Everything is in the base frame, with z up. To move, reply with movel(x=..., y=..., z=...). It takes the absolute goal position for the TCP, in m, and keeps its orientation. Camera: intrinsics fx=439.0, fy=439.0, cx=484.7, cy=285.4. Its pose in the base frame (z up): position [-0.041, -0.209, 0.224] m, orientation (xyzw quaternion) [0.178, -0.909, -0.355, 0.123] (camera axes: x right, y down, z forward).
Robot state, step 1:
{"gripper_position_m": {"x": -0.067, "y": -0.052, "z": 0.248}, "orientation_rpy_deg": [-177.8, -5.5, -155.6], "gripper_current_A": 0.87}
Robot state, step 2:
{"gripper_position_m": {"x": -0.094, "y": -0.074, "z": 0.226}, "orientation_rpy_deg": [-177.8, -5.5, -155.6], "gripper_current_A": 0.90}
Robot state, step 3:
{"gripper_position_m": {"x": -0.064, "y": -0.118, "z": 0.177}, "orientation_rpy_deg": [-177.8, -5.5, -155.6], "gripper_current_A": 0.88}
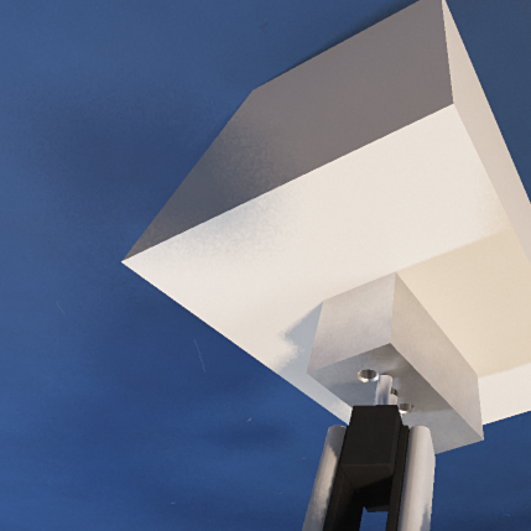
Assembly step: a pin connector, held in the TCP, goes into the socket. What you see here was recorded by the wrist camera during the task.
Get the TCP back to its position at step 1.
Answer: movel(x=-0.067, y=-0.052, z=0.248)

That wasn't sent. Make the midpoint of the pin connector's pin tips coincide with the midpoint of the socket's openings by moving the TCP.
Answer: movel(x=-0.063, y=-0.119, z=0.177)

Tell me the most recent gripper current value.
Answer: 0.88 A
